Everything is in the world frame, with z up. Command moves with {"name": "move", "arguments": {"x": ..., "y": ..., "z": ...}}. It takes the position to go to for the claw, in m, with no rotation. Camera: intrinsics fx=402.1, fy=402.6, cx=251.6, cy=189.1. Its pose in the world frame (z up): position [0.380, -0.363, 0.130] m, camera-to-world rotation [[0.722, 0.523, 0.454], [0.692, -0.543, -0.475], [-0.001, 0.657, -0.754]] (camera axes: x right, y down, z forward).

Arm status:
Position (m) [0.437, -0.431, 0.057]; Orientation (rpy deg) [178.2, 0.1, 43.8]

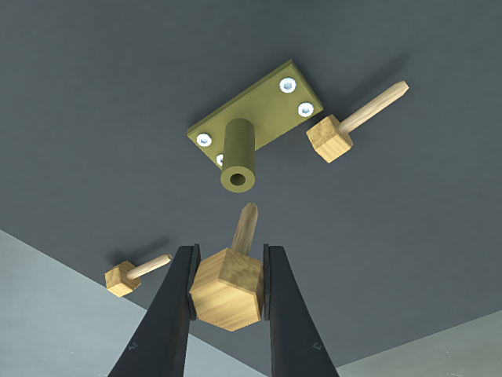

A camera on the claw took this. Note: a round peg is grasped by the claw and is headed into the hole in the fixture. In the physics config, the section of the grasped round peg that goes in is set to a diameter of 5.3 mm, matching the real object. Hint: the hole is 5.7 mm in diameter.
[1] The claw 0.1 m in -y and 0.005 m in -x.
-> {"name": "move", "arguments": {"x": 0.432, "y": -0.531, "z": 0.057}}
